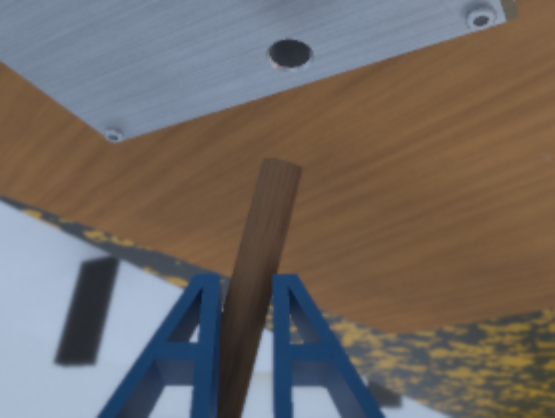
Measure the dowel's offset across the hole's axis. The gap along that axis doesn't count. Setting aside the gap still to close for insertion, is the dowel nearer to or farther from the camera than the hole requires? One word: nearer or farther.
farther

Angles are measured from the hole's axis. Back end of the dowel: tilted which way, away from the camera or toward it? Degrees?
Away from the camera, 20°

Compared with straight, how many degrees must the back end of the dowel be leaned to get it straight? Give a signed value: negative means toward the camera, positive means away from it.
-20°

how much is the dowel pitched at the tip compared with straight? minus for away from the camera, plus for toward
+20°

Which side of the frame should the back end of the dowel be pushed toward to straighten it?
Right
